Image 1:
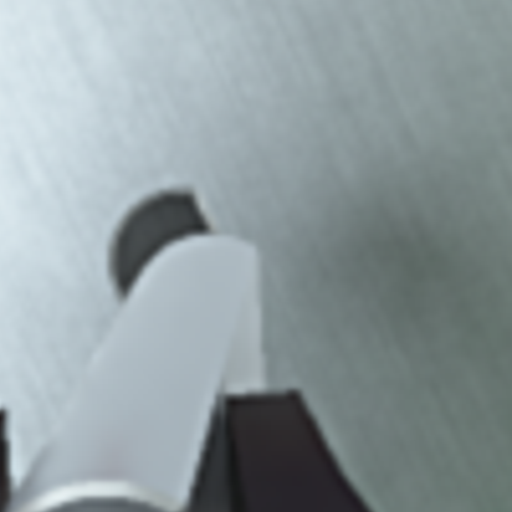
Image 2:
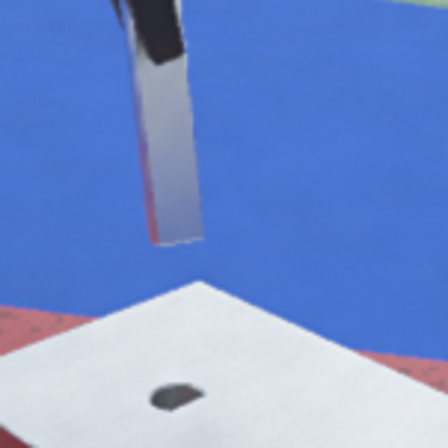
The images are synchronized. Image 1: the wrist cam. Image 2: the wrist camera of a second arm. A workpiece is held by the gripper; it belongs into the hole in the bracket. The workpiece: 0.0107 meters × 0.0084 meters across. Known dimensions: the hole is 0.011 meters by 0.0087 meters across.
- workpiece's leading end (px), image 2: (177, 239)
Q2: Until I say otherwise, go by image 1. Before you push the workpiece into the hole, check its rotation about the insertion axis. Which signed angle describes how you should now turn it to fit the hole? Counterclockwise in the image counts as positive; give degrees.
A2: +21.9°
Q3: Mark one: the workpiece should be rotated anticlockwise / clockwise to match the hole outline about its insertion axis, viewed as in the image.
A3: anticlockwise
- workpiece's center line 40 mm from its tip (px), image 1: (154, 489)
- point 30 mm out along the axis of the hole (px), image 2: (172, 263)
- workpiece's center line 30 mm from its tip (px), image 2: (159, 83)
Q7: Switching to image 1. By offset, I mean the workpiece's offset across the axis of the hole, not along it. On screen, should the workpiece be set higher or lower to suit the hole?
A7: lower
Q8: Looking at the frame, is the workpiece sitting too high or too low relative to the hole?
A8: Too high
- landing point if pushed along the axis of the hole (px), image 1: (199, 251)
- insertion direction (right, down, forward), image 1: [-0.03, -0.02, 1.00]
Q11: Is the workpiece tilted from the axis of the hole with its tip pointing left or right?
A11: right
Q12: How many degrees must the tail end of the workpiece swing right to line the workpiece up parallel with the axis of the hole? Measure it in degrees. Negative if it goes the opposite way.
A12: +5.6
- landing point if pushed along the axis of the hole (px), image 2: (183, 399)
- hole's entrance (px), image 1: (181, 261)
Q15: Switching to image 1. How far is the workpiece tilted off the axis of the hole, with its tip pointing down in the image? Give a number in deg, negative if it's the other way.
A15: -2.8
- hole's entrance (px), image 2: (177, 396)
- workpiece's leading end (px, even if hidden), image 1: (213, 315)
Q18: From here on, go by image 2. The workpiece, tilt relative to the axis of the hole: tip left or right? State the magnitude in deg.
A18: right, 4.1 degrees
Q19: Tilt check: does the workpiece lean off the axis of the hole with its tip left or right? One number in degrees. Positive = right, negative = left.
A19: +4.1
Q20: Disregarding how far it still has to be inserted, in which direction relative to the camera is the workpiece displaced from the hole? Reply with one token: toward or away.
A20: toward
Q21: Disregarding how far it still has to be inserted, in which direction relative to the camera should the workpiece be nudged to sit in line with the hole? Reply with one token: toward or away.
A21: away
